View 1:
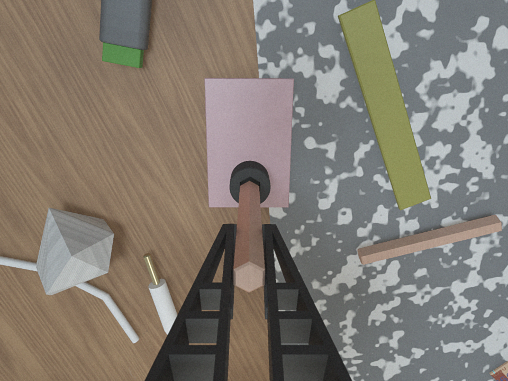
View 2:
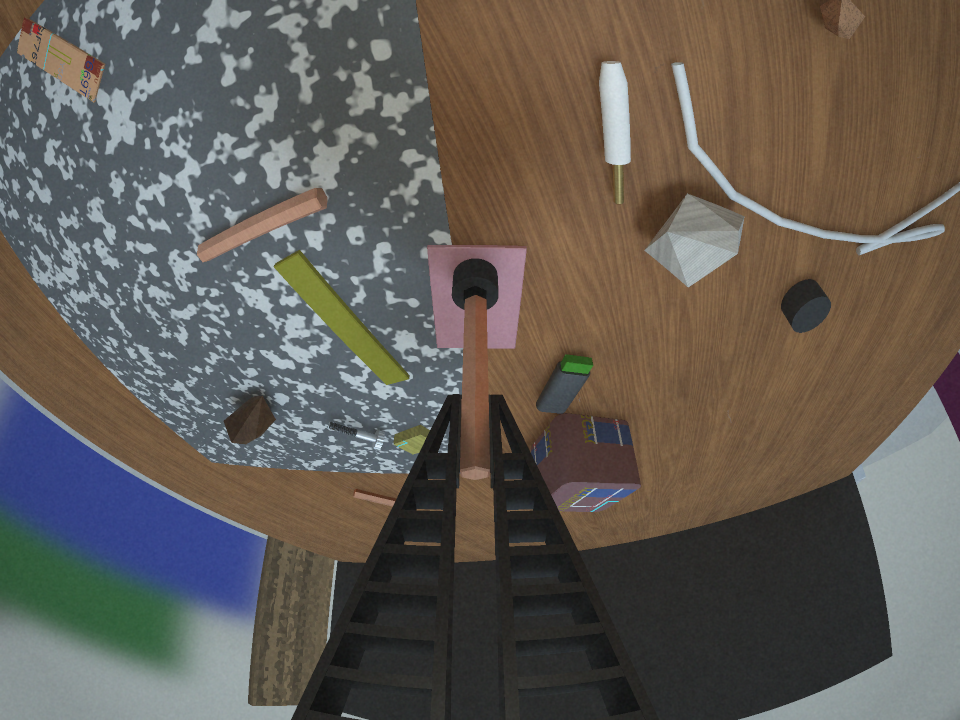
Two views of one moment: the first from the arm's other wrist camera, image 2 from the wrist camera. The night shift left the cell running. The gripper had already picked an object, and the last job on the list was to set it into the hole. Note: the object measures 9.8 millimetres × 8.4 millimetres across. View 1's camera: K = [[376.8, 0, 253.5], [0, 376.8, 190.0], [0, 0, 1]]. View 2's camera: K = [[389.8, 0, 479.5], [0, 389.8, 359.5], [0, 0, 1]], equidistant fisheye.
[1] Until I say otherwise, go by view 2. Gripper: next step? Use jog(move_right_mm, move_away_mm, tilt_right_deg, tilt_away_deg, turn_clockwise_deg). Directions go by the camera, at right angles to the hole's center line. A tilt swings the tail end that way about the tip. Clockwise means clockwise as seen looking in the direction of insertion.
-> jog(-0.2, 0.0, 0, 0, 0)

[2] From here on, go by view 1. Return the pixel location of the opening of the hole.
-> (250, 187)

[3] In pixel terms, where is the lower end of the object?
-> (249, 190)

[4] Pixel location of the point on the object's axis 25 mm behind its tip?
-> (249, 212)

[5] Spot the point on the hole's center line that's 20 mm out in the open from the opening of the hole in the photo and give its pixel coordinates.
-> (250, 203)

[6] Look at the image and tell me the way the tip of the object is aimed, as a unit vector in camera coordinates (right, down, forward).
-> [-0.01, -0.33, 0.94]

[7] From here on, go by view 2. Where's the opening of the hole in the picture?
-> (475, 295)

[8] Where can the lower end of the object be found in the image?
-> (475, 303)

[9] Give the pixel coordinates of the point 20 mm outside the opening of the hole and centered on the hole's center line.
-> (474, 332)

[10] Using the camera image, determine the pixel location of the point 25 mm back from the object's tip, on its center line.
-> (475, 350)

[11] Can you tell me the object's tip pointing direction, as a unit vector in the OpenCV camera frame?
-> [0.00, -0.77, 0.63]

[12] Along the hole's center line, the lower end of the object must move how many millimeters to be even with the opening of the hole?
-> 4 mm

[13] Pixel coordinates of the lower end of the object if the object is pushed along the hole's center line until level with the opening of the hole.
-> (475, 295)

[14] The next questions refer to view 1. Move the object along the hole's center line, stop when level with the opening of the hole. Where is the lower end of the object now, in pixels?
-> (249, 187)
